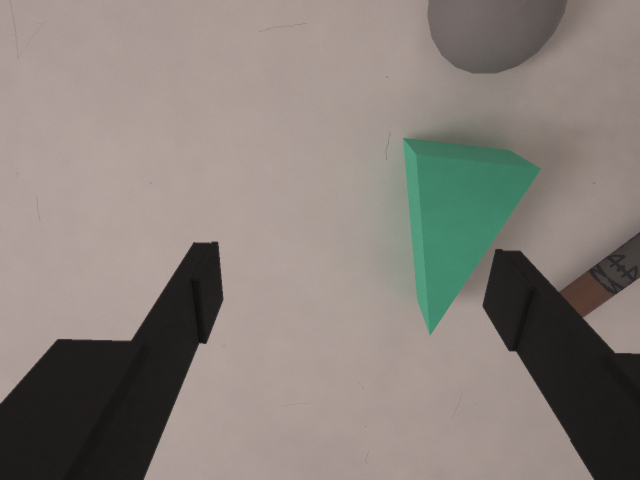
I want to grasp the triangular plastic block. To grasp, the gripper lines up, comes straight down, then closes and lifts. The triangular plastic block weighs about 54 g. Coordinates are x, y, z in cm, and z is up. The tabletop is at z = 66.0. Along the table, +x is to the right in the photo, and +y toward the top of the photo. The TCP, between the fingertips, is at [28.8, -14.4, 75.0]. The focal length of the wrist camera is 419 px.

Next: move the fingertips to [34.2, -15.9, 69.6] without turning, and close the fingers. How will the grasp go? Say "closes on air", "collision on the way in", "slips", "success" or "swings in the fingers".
closes on air

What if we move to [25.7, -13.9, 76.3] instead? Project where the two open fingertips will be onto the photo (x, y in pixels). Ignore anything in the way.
[72, 281] and [377, 288]

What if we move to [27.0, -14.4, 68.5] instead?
[211, 191] and [386, 195]

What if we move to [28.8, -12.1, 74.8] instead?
[213, 185] and [501, 193]

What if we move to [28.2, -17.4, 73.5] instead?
[221, 326] and [436, 331]

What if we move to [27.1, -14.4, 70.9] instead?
[198, 211] and [398, 217]

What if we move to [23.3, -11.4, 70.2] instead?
[80, 123] and [289, 129]
